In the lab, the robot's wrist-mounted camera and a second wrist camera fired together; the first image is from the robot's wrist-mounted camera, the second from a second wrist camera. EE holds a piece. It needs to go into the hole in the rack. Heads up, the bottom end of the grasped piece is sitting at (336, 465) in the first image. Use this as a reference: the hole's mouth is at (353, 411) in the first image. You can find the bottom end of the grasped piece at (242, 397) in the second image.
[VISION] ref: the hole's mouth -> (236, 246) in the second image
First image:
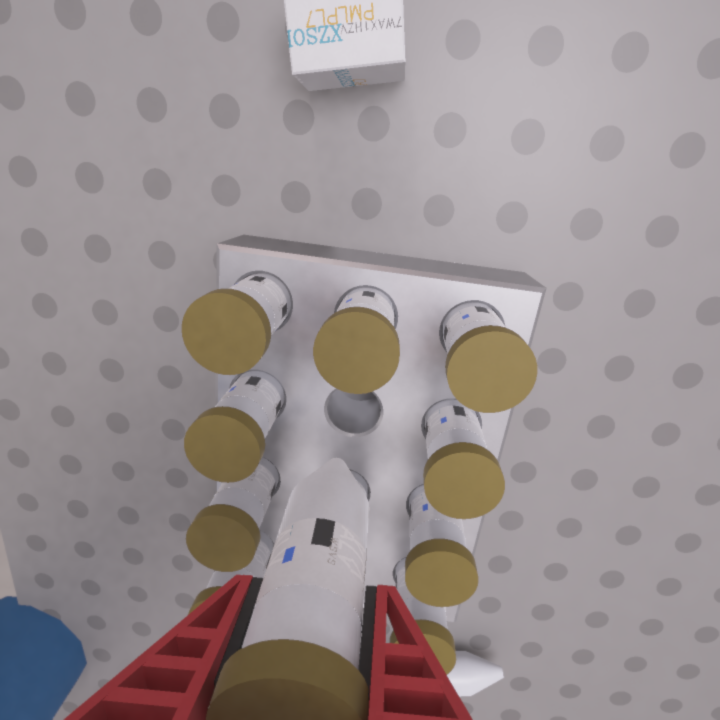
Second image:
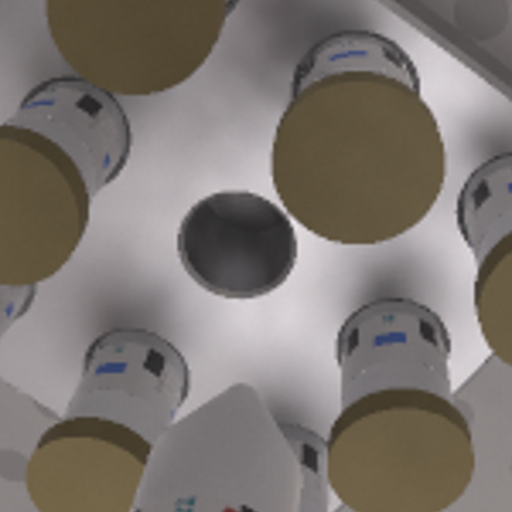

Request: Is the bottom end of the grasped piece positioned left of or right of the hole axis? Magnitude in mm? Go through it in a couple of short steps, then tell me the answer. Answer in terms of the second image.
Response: Tip at (242, 397), hole at (236, 246)
Gap along the axis ≈ 49.7 mm
Pushed straight in, it lands at (268, 260)
Its miss has a component of 33.8 px right
Scale that way ≈ 4.93 px/mm
Offset = 33.8 / 4.93 = 6.9 mm
So: Right, 6.9 mm

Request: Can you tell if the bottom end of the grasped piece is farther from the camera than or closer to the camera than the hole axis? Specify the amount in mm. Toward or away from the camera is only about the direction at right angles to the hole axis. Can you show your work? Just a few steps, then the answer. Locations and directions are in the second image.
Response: The second image: tip at (242, 397), hole at (236, 246)
The first image: tip at (336, 465), hole at (353, 411)
Let g be the gap along the axis, d the offset away from the second image's camera, and s the offset to the right in the second image
s ≈ 6.8 mm
In the second image it looks 22.8 mm out along the axis: 0.43 g + 0.9 d - 0.04 s = 22.8
In the first image it looks 17.1 mm out along the axis: 0.47 g - 0.4 d - 0.79 s = 17.1
Solving: g = 49.5 mm, d = 2.0 mm
So: Farther, 2.0 mm

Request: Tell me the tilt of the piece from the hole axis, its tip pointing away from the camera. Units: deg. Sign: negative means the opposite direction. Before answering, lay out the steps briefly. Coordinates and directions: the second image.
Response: If it were straight, the piece would be seen about 35° from end-on
It's seen about 36° from end-on
Its back end leans 36 - 35 = 1° farther from the camera, so its tip points closer to the camera
So: -1
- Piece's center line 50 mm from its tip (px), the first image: (310, 607)
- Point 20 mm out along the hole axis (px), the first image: (348, 435)
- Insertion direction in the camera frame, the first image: [0.09, -0.35, 0.93]
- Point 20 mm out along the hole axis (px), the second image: (224, 291)
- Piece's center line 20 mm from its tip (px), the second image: (223, 478)
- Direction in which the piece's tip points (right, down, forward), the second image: [0.11, -0.36, 0.93]
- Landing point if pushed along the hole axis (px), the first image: (352, 395)
